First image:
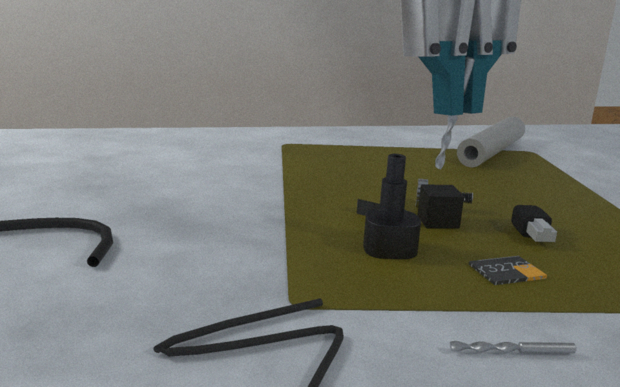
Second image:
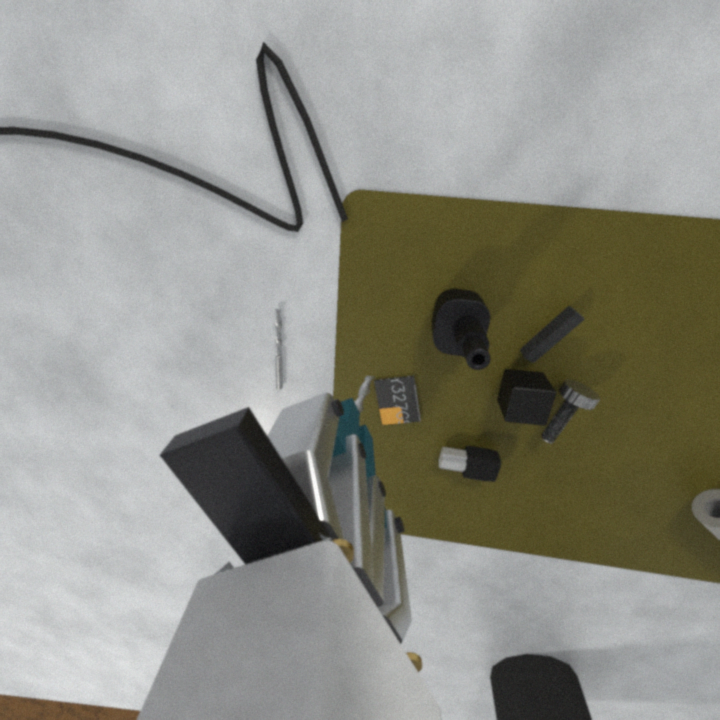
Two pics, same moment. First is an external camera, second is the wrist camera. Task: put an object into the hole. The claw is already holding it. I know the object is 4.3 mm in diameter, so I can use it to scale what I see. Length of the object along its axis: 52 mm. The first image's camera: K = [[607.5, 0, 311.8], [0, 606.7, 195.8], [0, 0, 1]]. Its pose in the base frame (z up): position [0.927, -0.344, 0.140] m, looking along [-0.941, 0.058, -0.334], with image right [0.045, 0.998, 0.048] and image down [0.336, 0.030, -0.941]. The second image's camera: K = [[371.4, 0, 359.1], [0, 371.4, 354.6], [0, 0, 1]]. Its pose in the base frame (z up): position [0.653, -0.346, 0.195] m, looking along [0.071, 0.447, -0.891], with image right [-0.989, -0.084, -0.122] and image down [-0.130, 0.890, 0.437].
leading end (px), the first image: (438, 167)
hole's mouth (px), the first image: (397, 155)
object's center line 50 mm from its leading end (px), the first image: (468, 62)
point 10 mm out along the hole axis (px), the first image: (398, 137)
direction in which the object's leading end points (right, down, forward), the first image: [-0.17, 0.88, 0.44]
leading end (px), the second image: (370, 377)
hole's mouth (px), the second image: (478, 360)
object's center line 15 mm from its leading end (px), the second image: (361, 400)
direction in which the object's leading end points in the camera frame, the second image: [0.25, -0.52, 0.82]
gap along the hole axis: 7 mm
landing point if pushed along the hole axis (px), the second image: (371, 369)
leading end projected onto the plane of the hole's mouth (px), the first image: (436, 181)
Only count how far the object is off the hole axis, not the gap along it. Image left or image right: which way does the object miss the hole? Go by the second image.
Image left
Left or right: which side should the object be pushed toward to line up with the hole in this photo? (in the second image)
right
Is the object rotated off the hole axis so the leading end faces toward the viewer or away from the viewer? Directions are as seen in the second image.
toward
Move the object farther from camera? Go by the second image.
No
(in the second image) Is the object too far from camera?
Yes
